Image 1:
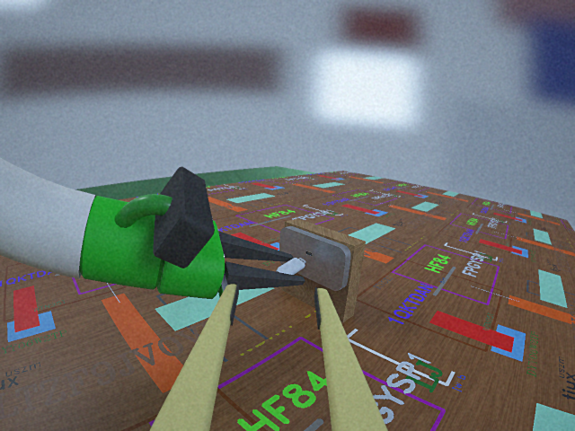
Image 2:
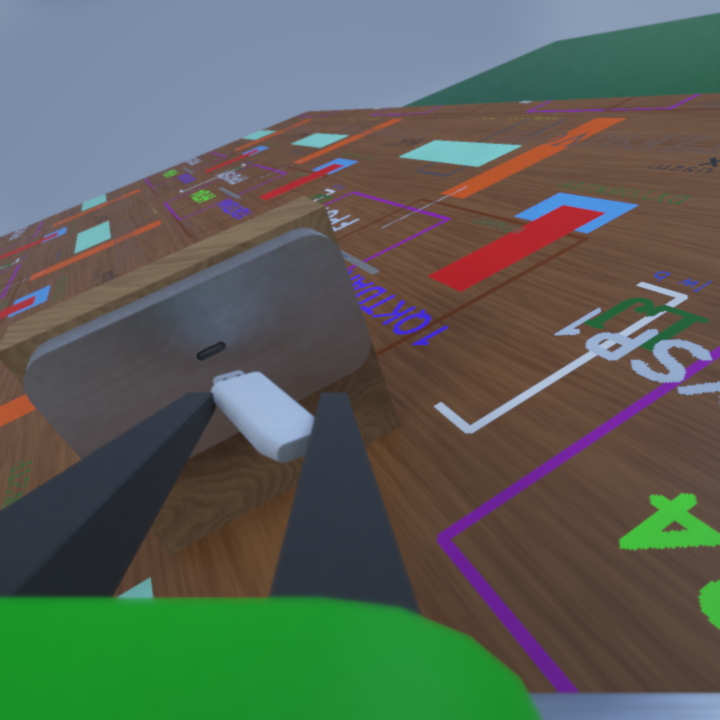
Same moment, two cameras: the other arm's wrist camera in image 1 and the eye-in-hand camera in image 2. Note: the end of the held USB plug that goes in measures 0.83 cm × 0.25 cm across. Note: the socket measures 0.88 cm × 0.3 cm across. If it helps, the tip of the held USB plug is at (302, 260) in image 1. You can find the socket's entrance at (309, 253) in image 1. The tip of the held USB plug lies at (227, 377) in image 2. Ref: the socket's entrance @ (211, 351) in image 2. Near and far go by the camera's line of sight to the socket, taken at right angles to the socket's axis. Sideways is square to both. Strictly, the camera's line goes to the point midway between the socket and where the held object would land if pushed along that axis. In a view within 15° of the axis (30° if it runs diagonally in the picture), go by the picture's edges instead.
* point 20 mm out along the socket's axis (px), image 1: (295, 258)
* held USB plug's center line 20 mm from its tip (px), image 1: (292, 267)
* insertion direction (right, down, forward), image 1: [0.71, -0.16, 0.69]
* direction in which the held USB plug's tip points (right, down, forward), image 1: [0.56, -0.22, 0.80]
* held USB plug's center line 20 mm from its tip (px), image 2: (258, 406)
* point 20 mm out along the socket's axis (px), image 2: (223, 383)
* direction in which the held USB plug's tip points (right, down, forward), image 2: [-0.57, -0.33, 0.75]
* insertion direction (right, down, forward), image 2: [-0.40, -0.42, 0.82]
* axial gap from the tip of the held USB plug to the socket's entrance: 10.3 mm
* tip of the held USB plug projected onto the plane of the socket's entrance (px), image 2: (221, 361)
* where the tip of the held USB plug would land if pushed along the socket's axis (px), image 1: (309, 257)
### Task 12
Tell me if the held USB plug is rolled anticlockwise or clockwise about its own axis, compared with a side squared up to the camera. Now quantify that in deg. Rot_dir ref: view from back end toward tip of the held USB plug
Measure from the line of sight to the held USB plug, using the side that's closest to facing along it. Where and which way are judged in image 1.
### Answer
Hard to tell from this view: probably between 8 deg anticlockwise and 49 deg anticlockwise. A closer look or another angle would help.
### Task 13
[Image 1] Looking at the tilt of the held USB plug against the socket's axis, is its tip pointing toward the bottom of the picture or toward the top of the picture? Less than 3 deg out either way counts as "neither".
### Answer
up
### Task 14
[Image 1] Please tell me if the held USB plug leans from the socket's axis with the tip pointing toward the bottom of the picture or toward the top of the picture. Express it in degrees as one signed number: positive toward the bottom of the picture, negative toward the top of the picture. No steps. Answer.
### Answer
-7
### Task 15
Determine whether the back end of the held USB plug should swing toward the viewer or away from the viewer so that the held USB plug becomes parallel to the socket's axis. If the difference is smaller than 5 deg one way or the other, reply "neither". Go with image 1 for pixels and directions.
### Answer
away
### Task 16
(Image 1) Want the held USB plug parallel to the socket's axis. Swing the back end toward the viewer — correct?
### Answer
no
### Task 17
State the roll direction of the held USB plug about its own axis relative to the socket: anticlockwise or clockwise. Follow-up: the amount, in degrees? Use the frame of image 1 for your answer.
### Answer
19 deg clockwise
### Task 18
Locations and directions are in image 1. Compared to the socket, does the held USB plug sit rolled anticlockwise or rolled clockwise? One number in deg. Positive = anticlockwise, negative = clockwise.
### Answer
-19
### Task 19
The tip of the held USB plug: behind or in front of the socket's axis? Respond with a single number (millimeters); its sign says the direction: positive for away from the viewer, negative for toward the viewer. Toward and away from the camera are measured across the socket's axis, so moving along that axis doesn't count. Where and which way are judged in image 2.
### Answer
4.0
